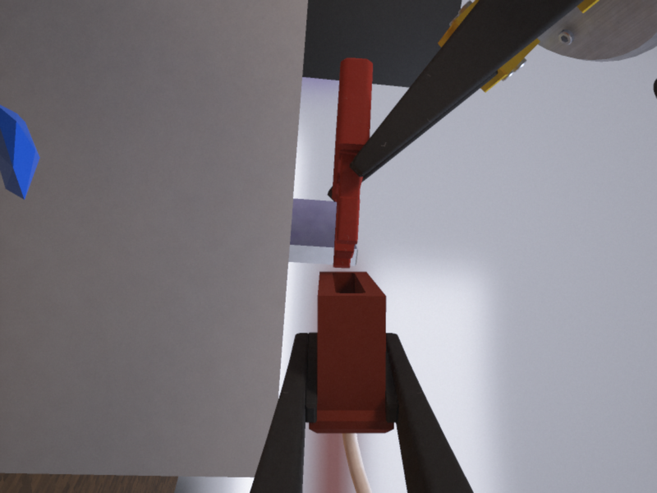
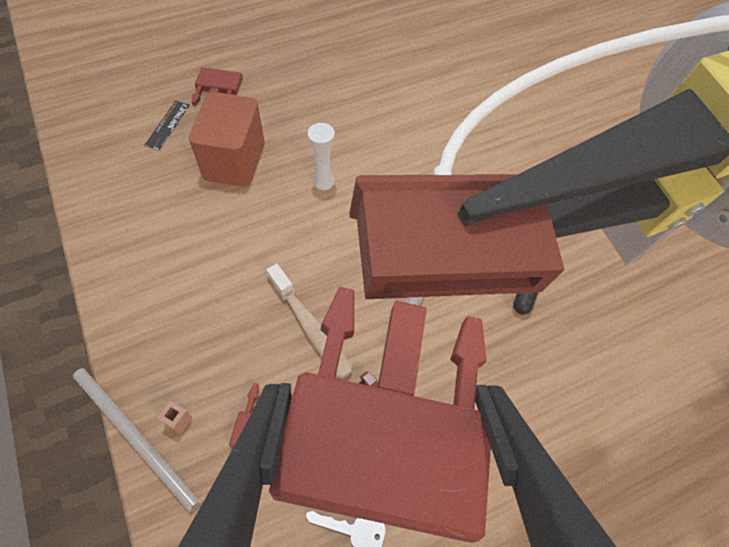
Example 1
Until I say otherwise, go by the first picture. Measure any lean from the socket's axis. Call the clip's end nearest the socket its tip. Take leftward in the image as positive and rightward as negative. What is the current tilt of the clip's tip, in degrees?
3°
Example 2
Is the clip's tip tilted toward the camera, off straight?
Yes.
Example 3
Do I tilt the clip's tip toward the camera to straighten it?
No.
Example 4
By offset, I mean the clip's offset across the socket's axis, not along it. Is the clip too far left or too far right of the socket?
left
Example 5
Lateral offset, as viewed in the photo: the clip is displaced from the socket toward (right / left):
Left
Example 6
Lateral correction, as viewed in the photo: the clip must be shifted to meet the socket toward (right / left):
Right
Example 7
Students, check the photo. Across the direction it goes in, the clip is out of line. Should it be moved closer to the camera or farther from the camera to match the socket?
Closer
